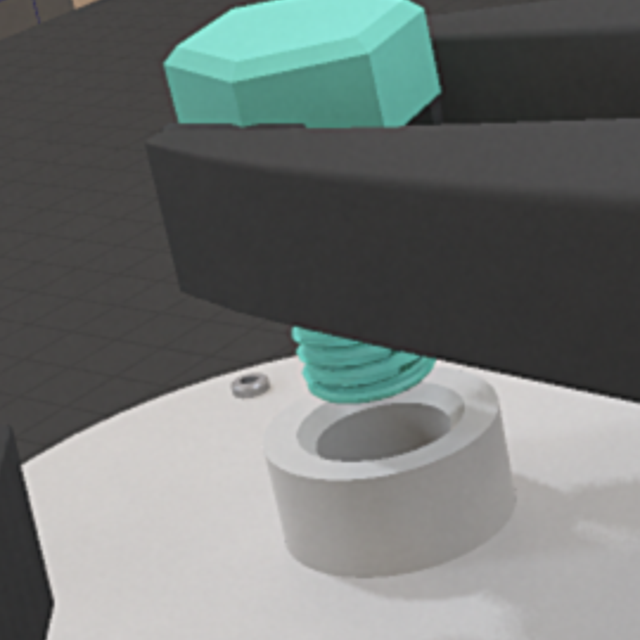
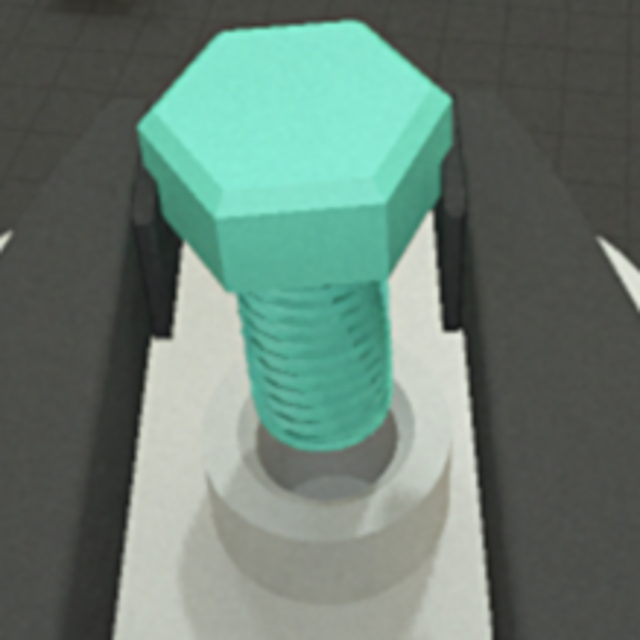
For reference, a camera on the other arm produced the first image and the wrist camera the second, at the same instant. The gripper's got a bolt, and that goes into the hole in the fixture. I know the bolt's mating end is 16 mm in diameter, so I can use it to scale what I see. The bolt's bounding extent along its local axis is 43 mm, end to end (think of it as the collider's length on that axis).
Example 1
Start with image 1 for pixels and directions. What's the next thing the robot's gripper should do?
It's lined up and straight, so slide it straight in.
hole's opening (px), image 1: (380, 420)
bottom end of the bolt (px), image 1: (372, 374)
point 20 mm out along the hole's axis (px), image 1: (348, 266)
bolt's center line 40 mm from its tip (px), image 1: (297, 50)
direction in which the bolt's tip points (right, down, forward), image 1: [0.17, 0.89, 0.42]
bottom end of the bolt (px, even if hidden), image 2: (323, 394)
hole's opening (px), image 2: (326, 426)
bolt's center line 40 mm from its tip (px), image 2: (296, 125)
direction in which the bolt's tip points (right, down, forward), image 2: [0.04, 0.78, 0.62]
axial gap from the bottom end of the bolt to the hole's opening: 6.1 mm
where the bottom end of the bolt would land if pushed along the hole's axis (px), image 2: (326, 427)
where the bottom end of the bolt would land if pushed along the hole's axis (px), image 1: (381, 420)

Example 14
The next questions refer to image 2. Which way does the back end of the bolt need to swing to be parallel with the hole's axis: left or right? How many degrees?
right, 1°

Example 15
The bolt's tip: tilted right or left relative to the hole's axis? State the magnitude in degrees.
right, 1°
